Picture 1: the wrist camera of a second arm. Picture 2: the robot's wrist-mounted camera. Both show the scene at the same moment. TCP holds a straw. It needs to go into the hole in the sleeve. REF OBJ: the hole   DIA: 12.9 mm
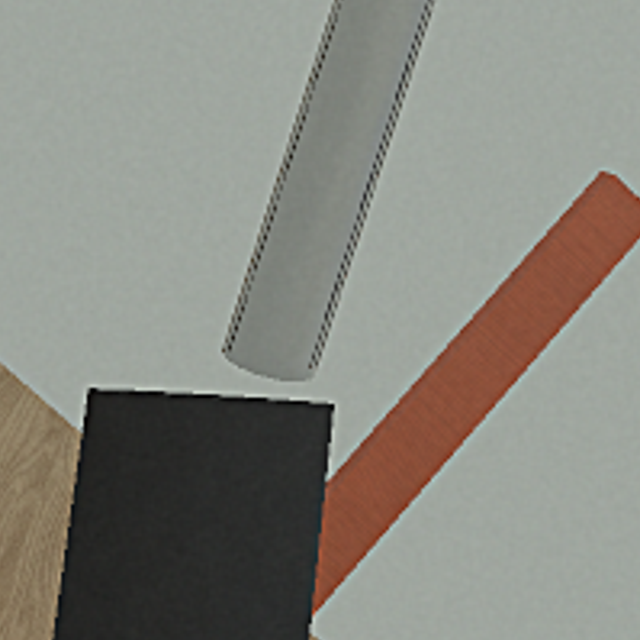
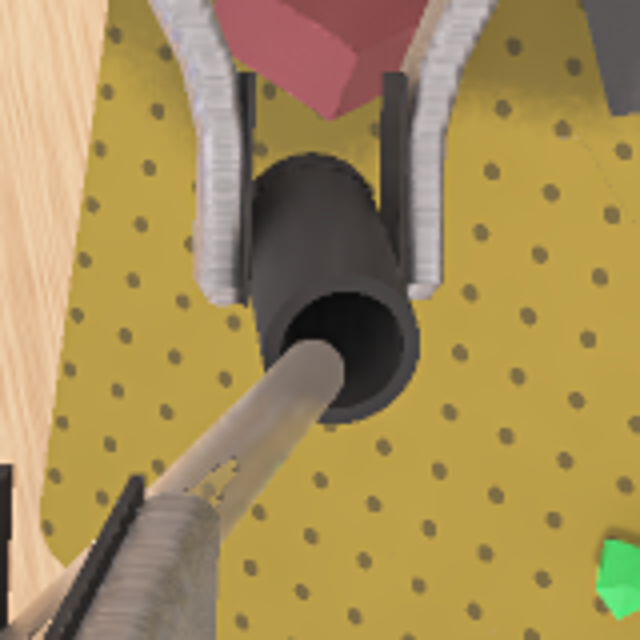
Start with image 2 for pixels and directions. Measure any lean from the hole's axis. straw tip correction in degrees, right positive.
-9

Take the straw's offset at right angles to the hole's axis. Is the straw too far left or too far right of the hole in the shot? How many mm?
Left, 3.5 mm

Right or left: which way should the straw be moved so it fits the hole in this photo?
right

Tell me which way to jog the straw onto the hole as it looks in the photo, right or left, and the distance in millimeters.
Right, 3.5 millimeters

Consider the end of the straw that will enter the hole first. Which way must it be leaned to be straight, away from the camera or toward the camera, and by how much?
Toward the camera, 20°

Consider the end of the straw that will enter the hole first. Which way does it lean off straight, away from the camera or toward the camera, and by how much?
Away from the camera, 20°

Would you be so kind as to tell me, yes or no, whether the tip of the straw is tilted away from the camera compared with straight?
Yes
